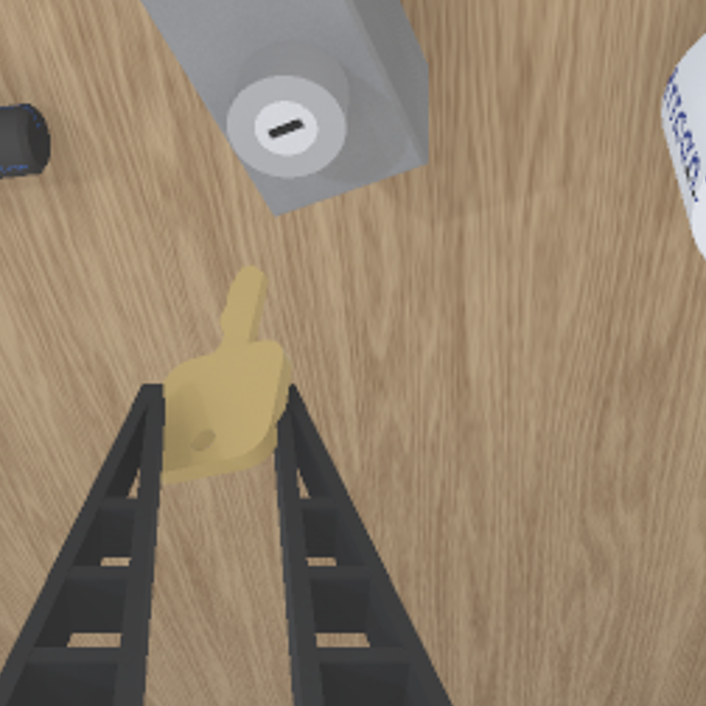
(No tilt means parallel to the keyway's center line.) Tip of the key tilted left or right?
Right

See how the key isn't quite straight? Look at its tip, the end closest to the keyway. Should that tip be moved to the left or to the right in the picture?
Left

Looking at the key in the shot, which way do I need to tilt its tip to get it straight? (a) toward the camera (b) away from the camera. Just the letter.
b

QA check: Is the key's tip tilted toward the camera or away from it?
The tip is tilted 2° toward the camera.

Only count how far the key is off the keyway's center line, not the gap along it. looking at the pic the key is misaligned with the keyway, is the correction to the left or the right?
to the right

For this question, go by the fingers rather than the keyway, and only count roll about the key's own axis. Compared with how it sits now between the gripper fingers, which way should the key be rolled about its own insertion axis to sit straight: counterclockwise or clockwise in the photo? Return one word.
clockwise

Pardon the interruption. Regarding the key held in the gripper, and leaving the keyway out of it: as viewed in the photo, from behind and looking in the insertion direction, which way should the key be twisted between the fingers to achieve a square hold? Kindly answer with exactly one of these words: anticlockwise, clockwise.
clockwise

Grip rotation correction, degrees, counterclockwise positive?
-31°

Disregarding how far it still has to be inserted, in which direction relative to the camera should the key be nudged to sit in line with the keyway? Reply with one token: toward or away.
away

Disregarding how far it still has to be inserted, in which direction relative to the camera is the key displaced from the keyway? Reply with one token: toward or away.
toward

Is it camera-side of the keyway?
Yes.
